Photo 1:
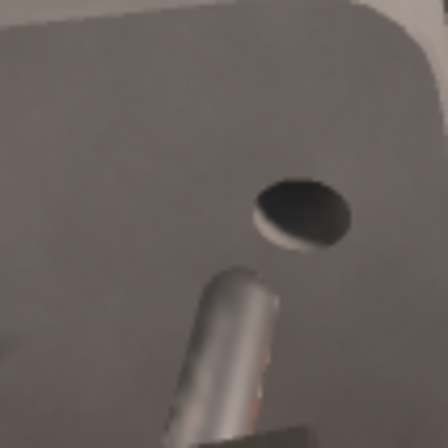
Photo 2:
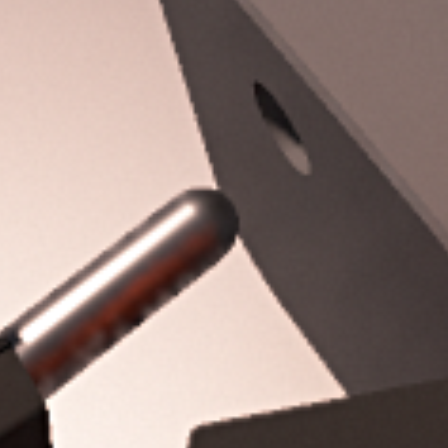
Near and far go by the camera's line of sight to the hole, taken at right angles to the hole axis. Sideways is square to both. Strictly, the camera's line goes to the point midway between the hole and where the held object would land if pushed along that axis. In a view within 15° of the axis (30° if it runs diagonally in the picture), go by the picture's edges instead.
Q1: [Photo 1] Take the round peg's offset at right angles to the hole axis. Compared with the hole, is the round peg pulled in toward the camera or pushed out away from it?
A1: Pushed out
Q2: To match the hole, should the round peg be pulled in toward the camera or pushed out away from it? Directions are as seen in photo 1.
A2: Pulled in
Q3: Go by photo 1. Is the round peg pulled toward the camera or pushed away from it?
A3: pushed
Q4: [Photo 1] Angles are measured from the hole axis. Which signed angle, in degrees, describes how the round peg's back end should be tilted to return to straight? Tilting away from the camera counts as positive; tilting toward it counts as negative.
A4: -4°
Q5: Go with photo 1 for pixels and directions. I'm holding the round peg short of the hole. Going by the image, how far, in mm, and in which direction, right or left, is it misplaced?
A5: 5 mm, left
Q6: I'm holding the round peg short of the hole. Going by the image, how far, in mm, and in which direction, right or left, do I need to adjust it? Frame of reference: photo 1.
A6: 5 mm, right
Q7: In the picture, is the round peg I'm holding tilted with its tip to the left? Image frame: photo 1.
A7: No
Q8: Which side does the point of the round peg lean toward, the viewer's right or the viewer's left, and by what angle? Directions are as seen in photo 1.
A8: The viewer's right, 4°
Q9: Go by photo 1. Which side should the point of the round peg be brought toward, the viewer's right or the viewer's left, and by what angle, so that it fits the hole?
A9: The viewer's left, 4°
